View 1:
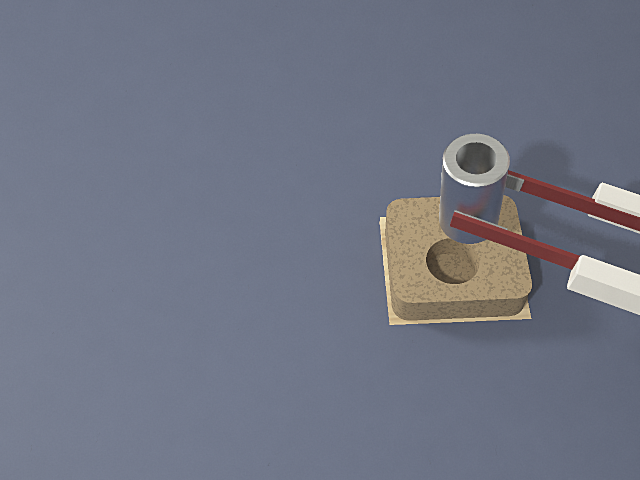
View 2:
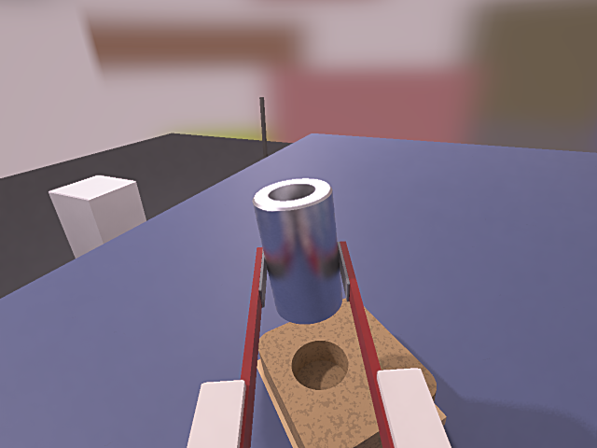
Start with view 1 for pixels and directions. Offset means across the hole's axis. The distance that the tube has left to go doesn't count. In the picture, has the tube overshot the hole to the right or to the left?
It has overshot to the right.

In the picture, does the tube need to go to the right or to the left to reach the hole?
It needs to go to the left.

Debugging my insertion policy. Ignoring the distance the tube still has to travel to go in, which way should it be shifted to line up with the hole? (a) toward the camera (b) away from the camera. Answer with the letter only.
b

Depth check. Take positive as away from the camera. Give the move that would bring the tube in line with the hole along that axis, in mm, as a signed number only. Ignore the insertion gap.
+3

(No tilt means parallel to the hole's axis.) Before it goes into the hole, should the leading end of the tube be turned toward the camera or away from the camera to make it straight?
toward

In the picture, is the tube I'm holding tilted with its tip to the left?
No

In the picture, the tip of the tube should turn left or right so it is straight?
left
